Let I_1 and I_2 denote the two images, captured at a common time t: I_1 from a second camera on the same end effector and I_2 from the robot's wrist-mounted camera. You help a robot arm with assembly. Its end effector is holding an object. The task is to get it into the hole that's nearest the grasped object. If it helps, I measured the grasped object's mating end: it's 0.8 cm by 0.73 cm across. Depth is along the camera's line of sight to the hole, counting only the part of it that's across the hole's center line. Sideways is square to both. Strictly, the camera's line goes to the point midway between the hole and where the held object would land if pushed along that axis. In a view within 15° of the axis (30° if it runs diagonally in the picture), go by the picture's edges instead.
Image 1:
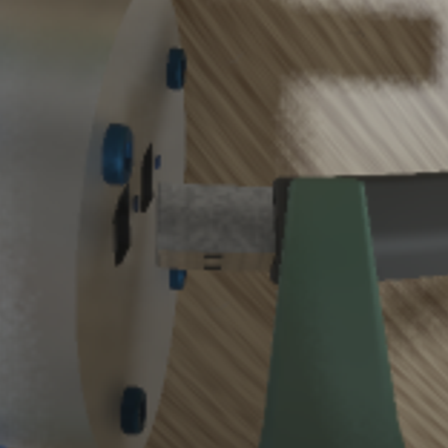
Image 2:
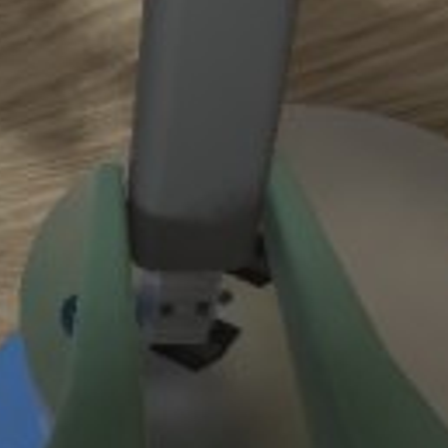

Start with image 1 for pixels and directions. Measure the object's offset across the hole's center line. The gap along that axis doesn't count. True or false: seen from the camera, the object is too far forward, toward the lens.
True

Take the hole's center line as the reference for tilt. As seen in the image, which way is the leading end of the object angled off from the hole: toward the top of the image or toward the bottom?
bottom

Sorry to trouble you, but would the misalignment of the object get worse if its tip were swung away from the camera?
No

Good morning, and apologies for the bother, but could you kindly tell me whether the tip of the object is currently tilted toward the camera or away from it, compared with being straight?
Toward

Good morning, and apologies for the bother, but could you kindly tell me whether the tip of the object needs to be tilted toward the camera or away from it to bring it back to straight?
Away
